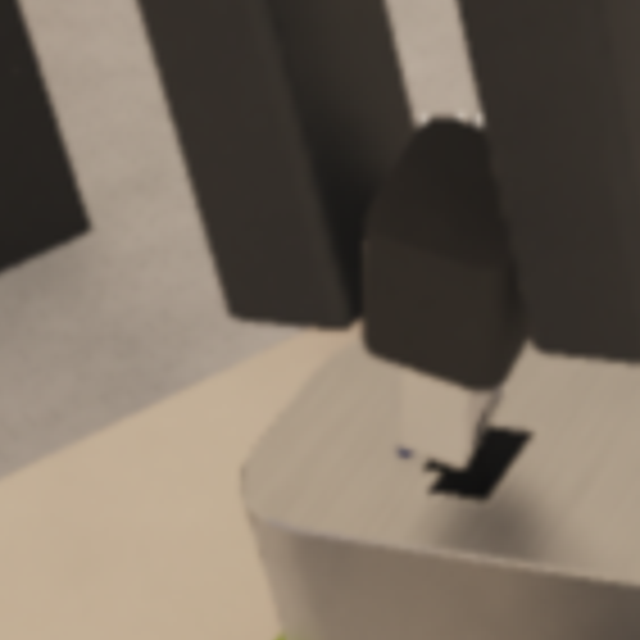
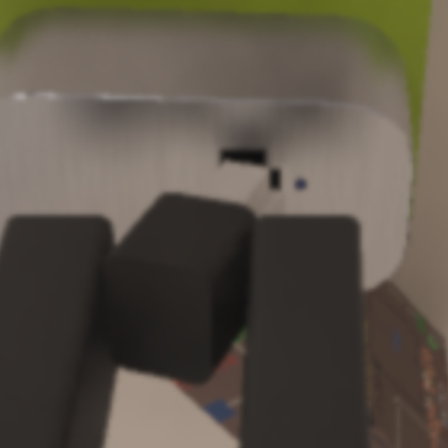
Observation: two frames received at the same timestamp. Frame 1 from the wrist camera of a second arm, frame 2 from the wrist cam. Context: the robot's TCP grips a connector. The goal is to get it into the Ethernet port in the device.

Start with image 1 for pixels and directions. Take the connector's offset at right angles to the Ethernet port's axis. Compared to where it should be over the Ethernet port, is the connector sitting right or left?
left
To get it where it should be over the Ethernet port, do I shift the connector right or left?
right
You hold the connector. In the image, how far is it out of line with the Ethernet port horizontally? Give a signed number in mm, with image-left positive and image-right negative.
+1.6 mm
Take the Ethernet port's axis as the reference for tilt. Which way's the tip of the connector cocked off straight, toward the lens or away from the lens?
Away
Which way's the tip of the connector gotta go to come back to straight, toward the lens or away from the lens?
Toward
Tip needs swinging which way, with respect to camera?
Toward the camera.
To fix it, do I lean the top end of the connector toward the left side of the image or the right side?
Left side
